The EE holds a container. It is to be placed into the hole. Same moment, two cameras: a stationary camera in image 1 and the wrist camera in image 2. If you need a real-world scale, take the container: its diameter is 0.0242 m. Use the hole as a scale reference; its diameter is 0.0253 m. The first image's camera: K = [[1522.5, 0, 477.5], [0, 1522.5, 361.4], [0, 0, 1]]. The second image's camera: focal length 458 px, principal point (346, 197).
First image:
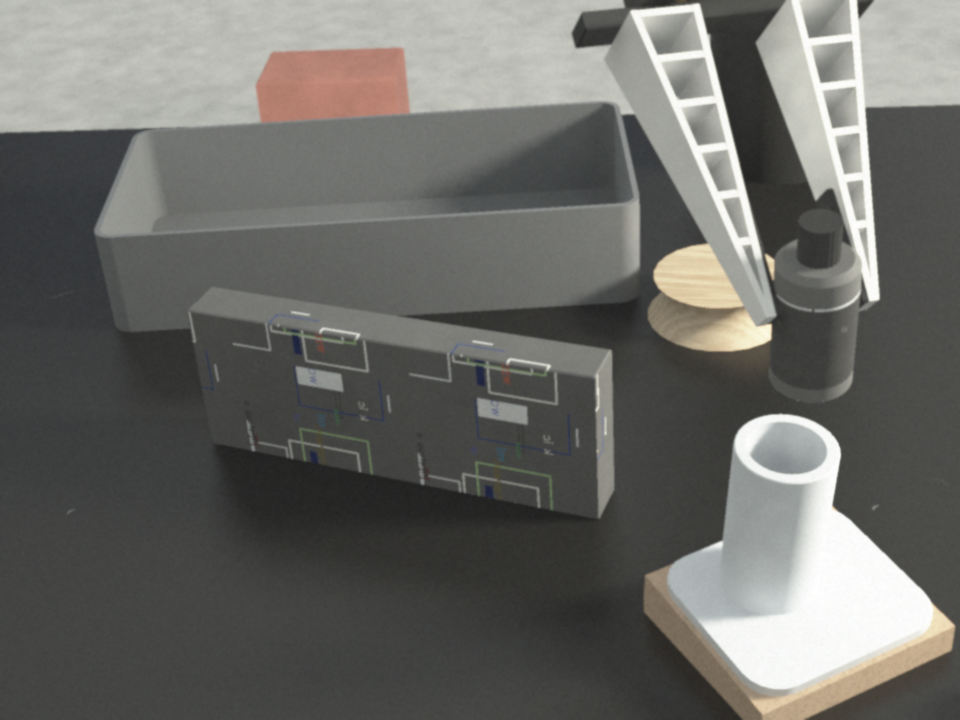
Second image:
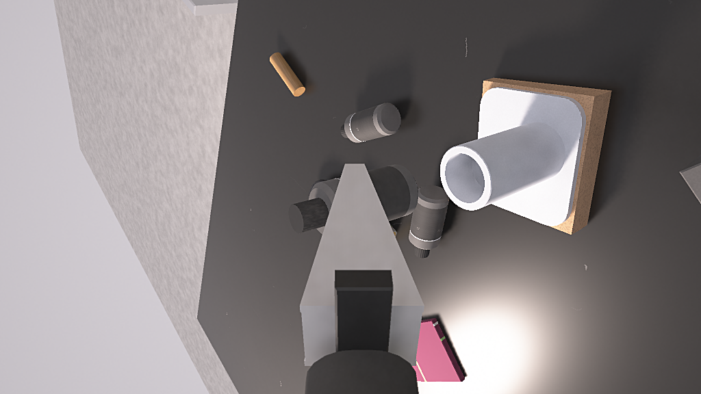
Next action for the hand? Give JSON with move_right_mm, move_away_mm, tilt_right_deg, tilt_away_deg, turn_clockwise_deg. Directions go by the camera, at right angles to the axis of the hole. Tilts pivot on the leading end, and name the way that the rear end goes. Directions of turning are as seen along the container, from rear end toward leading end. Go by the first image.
{"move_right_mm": -4.0, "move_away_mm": 6.6, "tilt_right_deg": 3, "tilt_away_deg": 2, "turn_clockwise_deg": 0}
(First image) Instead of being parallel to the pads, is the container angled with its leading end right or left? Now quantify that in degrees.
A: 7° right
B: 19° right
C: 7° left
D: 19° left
A
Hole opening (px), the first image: (786, 447)
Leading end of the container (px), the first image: (810, 380)
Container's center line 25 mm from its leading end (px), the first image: (814, 314)
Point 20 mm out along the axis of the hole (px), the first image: (793, 398)
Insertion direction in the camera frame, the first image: [0.02, 0.79, 0.62]
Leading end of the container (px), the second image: (403, 189)
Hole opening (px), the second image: (464, 178)
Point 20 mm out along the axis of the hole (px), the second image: (434, 189)
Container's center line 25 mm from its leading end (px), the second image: (360, 201)
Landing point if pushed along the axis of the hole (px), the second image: (452, 171)
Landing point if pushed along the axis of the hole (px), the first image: (797, 463)
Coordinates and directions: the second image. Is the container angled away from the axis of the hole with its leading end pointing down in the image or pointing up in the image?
Down
